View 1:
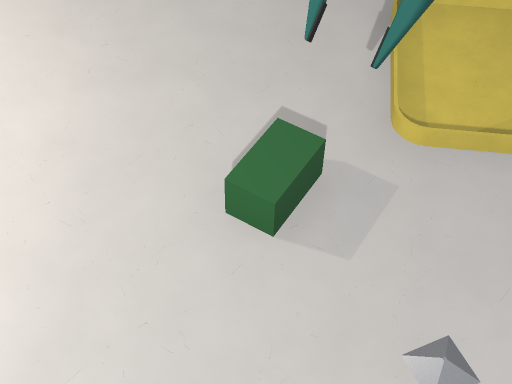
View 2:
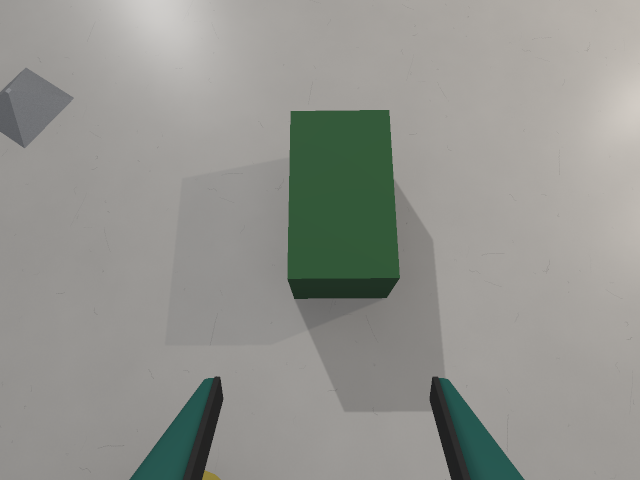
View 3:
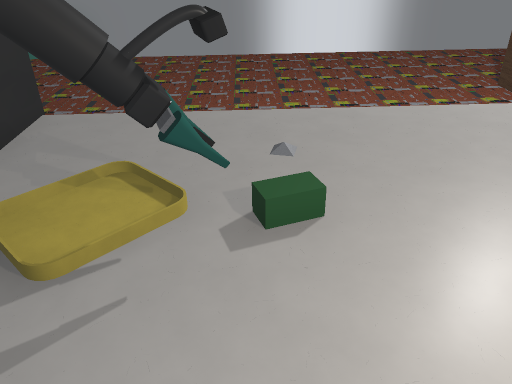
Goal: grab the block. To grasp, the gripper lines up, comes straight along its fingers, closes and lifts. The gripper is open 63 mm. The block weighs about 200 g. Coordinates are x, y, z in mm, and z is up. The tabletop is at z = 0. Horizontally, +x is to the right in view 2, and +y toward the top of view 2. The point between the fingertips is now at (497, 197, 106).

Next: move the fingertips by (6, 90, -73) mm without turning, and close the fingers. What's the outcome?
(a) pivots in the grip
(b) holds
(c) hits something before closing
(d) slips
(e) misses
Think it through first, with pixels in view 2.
Open fingertips: (275, 207) and (396, 206)
Their height above the table: 33 mm
Way in: clear.
The fingers overlap it by 25 mm from their tips.
Width at the pads: 51 mm
Once gripped, the pads press on it head-on.
Weight: about 200 g
Center of mass: (340, 207)
The pads can hold that.
Answer: b

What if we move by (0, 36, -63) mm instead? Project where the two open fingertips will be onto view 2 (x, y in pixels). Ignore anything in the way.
(257, 306) and (394, 306)

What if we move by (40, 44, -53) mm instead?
(344, 285) and (486, 284)
